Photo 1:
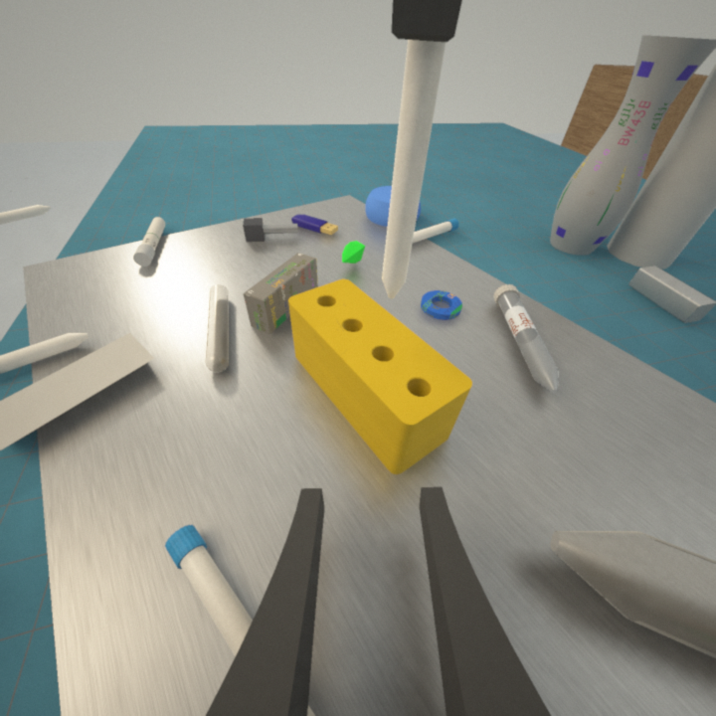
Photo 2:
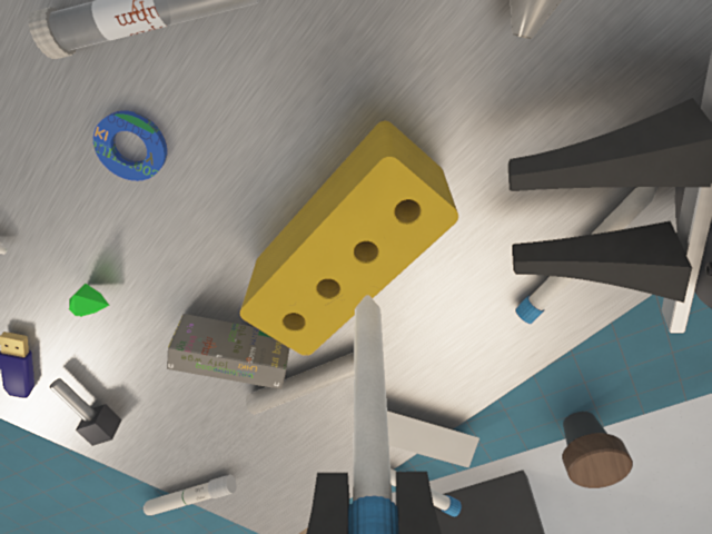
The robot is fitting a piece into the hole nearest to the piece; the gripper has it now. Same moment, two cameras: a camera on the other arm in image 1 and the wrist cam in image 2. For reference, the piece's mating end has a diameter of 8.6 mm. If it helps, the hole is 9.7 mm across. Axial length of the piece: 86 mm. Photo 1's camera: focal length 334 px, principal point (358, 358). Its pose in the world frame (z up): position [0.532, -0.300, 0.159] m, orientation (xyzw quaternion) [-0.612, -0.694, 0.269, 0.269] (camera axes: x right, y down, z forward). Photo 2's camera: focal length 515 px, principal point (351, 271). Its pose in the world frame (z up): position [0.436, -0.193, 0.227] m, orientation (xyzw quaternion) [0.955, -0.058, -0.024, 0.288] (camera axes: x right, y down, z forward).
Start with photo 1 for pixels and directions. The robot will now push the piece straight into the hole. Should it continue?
Yes. It's lined up and straight, so guide it straight in.

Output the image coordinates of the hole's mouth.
(383, 353)

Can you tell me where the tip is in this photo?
(391, 297)

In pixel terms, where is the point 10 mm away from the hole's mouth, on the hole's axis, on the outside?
(385, 336)

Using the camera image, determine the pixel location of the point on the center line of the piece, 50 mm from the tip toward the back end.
(412, 142)

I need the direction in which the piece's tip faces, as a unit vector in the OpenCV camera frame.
[-0.04, 0.70, 0.71]

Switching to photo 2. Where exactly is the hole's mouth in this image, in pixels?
(366, 252)

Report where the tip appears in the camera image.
(367, 297)

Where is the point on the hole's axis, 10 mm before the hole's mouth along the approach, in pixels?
(366, 266)

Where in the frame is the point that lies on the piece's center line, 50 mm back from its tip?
(370, 413)

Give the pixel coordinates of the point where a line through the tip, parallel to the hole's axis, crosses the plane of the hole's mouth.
(366, 251)

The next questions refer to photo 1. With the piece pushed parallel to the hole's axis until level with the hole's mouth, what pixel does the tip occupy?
(383, 353)
